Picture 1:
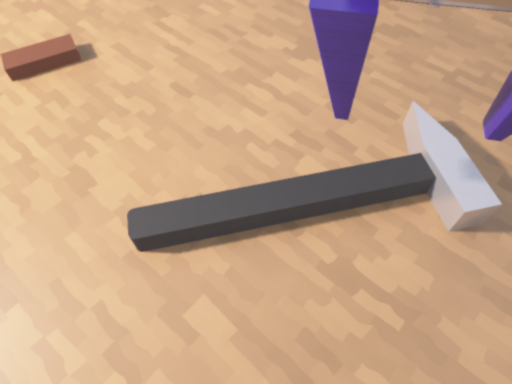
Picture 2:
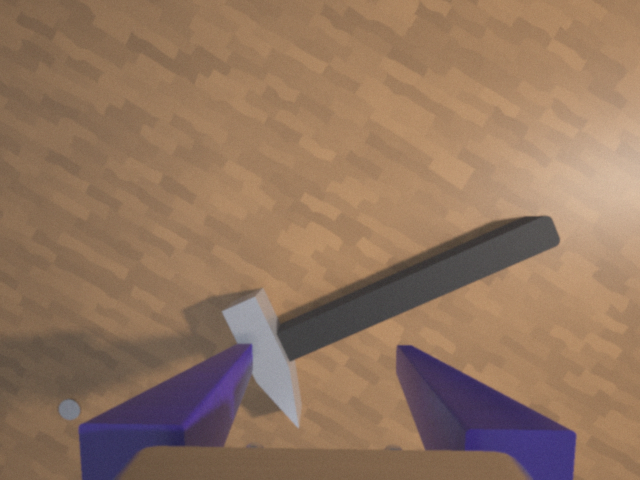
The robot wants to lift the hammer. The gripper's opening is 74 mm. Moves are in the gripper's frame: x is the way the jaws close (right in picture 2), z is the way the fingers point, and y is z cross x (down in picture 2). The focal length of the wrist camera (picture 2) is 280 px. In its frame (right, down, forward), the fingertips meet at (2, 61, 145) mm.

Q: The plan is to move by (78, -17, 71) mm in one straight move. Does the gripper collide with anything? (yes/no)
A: yes

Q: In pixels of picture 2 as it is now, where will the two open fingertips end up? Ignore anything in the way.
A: (378, 290) and (476, 291)

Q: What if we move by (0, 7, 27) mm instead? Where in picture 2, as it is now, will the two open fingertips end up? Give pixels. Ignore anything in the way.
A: (264, 347) and (384, 348)

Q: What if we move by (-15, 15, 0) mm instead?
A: (224, 383) and (365, 385)
